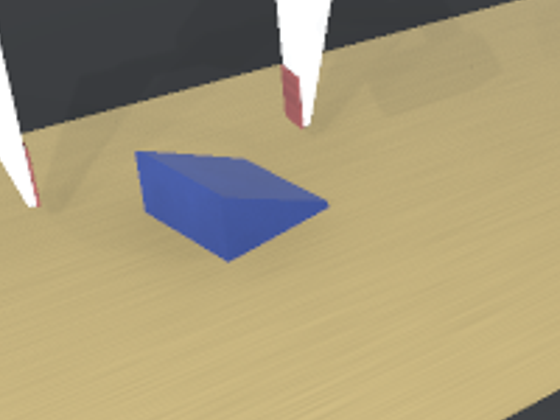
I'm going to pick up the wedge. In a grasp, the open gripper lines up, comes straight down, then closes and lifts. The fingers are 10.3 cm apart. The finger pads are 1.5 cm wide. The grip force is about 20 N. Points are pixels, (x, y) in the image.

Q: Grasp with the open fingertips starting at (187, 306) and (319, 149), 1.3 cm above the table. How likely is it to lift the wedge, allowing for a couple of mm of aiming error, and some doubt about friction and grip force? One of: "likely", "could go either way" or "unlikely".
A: unlikely
